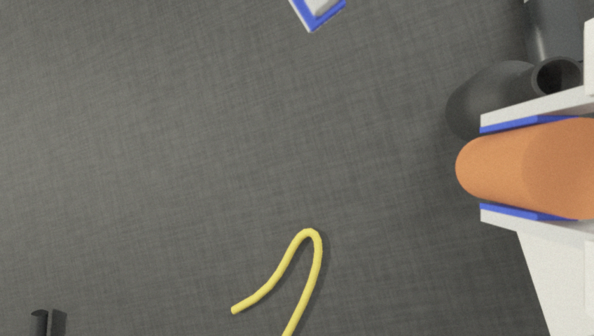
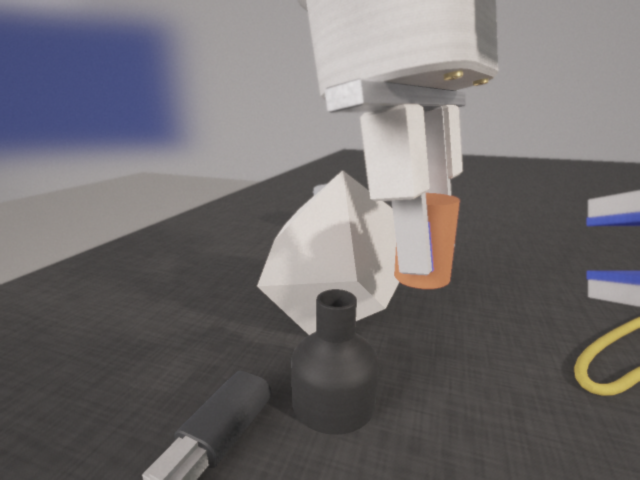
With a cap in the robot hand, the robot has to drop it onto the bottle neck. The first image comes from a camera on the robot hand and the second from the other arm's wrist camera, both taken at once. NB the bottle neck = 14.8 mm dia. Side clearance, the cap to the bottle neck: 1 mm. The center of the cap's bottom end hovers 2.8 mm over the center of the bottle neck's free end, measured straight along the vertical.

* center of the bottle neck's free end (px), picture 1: (558, 78)
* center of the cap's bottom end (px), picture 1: (489, 167)
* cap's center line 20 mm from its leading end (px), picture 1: (536, 168)
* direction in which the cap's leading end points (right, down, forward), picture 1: [0.17, -0.01, 0.99]
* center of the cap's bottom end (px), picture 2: (421, 277)
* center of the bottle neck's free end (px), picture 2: (336, 298)
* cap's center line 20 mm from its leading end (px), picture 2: (425, 228)
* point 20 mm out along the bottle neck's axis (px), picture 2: (338, 247)
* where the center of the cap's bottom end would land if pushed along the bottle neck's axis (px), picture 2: (420, 283)
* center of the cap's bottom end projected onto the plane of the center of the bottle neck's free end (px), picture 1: (485, 167)

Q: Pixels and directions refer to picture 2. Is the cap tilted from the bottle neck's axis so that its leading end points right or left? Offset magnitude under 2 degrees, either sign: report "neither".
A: neither

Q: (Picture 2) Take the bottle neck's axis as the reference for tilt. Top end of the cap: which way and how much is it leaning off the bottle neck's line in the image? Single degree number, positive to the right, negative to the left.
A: -2°

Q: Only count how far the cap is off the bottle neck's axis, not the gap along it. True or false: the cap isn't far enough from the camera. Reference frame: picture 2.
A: False

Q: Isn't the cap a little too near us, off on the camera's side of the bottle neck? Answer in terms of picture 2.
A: No

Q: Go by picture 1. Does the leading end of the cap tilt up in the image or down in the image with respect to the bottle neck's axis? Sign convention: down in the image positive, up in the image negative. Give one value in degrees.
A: -1

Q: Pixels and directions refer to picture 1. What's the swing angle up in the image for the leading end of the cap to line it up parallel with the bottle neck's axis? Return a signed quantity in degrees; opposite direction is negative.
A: -1

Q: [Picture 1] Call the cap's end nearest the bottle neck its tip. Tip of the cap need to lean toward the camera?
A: No

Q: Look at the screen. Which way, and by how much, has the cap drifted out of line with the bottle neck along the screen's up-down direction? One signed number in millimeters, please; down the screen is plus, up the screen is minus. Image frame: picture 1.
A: +23 mm

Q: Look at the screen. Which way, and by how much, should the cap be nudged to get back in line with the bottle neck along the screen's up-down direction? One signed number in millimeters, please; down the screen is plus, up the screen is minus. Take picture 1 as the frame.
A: -23 mm
